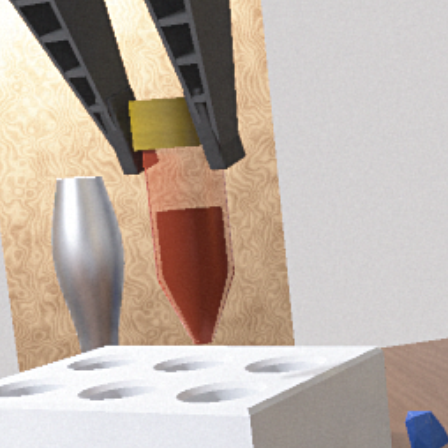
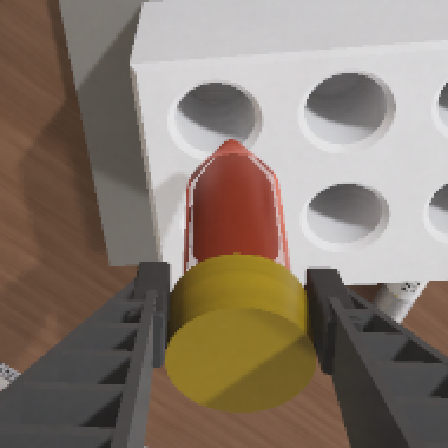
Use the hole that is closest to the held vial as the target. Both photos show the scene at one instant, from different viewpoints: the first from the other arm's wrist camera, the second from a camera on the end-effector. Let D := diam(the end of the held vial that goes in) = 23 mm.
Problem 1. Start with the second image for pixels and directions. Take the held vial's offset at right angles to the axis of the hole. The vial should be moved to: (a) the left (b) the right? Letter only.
a

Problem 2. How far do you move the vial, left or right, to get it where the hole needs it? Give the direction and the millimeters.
4.3 mm left

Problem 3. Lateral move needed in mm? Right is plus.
-4.3 mm
